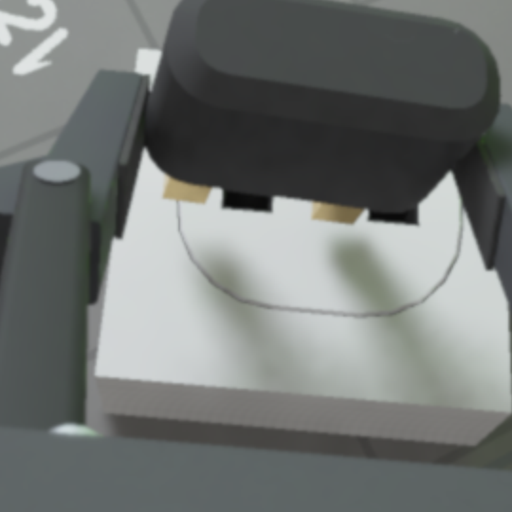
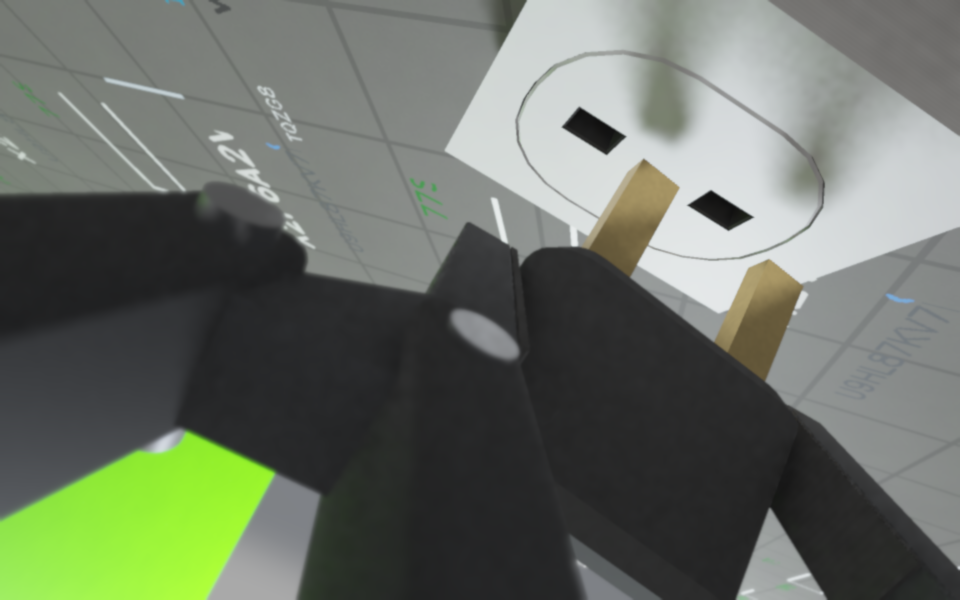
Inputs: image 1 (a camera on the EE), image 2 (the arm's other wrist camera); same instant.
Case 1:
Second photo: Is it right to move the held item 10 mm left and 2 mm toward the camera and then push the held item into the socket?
Not yet. Tilt the held item's rear end 7 deg right and 4 deg away from the camera, pivoting on its tip. Then make that move, and slide it straight in.
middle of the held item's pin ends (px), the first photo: (258, 200)
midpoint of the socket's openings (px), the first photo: (320, 200)
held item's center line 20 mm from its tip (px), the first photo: (289, 145)
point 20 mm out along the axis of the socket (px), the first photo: (336, 145)
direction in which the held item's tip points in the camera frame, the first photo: [-0.18, 0.49, 0.85]
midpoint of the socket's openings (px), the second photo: (657, 172)
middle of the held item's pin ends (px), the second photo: (716, 226)
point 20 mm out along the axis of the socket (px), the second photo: (614, 289)
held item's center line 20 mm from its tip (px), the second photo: (658, 341)
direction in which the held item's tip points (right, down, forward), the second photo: [0.51, -0.76, 0.40]
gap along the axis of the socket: 5 mm
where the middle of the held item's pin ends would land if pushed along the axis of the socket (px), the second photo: (725, 197)
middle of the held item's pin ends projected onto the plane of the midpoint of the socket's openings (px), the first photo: (256, 212)
